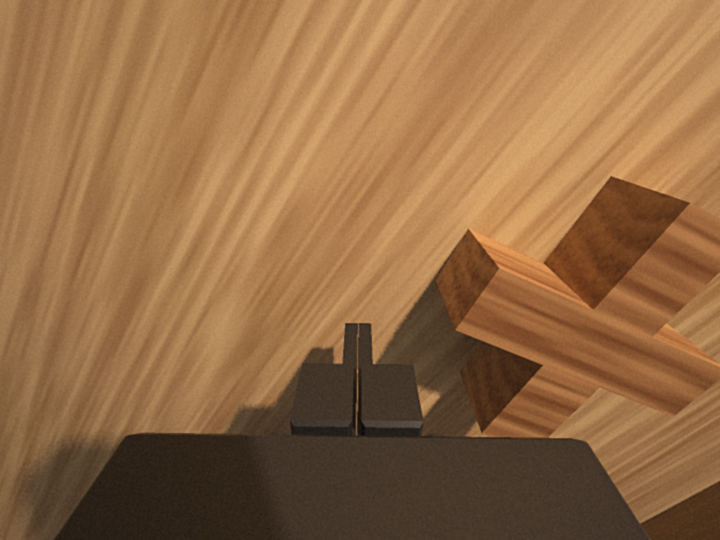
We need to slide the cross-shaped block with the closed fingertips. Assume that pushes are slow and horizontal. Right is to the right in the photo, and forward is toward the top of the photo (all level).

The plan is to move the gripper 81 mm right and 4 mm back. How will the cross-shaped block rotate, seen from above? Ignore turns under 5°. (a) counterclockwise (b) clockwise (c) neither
a

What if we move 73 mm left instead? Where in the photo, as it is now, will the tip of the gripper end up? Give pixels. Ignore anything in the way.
(162, 339)

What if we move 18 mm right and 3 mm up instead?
(406, 345)

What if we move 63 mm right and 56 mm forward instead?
(566, 191)

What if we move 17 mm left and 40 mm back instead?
(318, 415)
